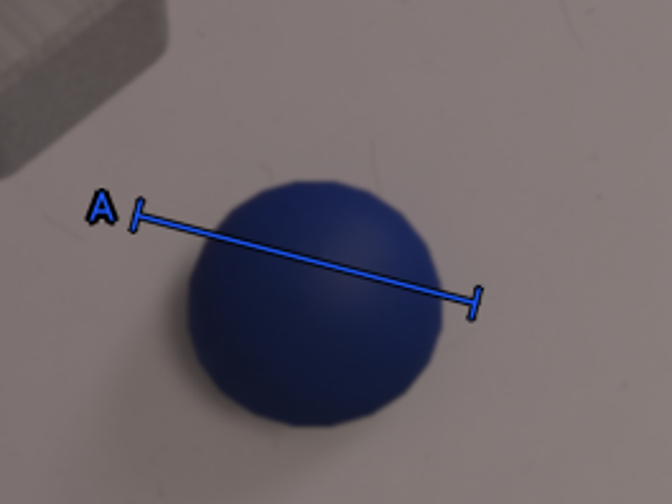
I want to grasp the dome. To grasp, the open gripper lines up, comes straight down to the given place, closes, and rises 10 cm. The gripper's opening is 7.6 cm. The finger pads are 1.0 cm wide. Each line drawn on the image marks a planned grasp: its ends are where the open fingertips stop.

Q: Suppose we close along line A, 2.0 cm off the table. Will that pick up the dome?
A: No.
